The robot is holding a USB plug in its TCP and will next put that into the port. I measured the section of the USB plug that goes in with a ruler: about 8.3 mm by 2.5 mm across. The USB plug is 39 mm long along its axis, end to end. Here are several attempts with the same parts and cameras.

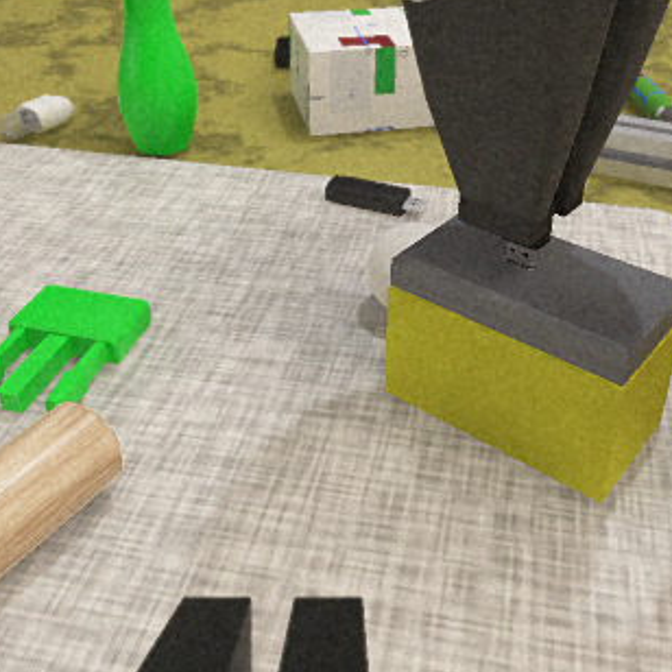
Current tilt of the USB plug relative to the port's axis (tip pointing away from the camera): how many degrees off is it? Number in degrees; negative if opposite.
0
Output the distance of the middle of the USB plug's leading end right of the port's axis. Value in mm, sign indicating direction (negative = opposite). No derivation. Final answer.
0
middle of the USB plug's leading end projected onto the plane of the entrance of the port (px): (520, 261)

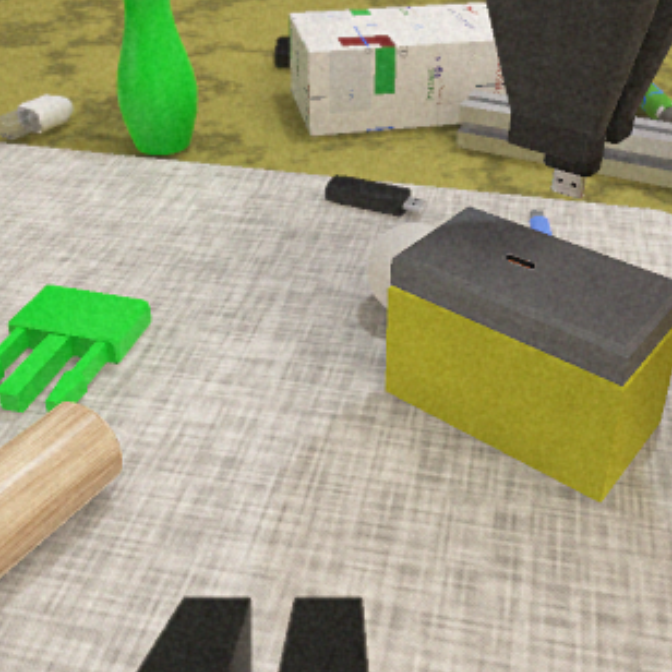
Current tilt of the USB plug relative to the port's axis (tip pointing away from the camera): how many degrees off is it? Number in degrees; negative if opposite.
-4
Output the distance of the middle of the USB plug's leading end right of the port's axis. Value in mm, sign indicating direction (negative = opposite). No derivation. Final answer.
9
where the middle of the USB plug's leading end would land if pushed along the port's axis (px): (557, 260)

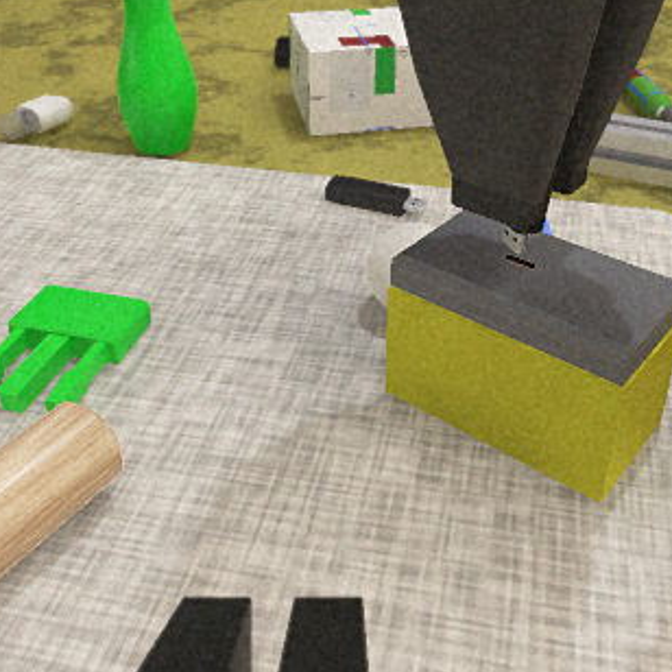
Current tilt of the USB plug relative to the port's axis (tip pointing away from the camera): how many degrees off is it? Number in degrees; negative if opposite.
-2
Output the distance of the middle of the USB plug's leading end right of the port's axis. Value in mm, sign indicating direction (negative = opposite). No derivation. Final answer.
-2
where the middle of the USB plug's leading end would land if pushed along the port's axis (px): (509, 273)
